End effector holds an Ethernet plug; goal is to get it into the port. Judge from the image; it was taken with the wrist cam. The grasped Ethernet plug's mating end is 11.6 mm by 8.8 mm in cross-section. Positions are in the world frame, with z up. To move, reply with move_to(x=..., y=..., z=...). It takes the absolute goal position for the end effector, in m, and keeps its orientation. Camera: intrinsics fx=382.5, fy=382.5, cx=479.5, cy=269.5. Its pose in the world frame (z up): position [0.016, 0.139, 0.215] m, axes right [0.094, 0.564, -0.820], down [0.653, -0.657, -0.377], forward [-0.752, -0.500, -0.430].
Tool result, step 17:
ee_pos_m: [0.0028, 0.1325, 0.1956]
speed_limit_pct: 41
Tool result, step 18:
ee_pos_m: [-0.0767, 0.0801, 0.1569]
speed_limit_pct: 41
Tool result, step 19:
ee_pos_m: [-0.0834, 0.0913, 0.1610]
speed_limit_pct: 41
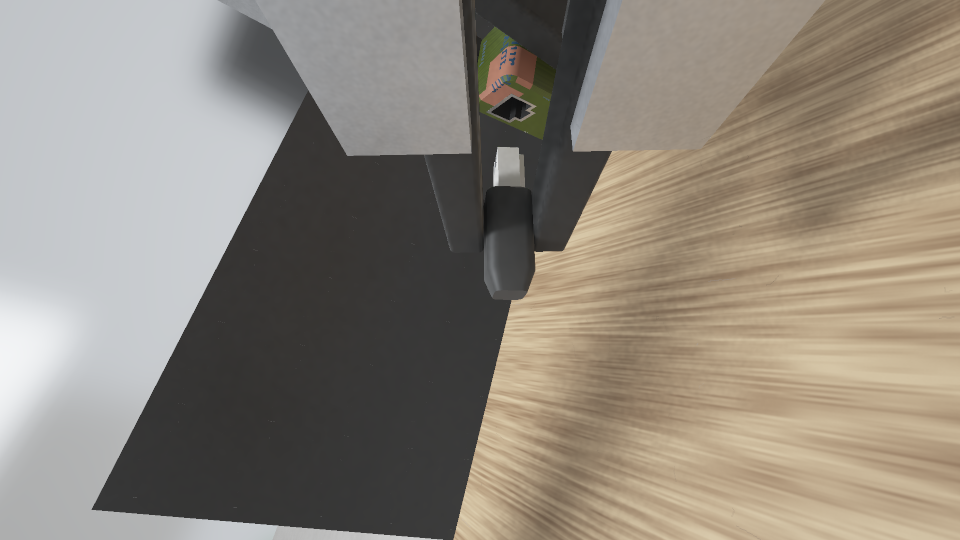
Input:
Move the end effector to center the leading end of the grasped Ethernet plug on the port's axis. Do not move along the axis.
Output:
move_to(x=-0.0794, y=0.0944, z=0.1645)

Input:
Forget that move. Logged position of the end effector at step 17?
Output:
[0.0028, 0.1325, 0.1956]
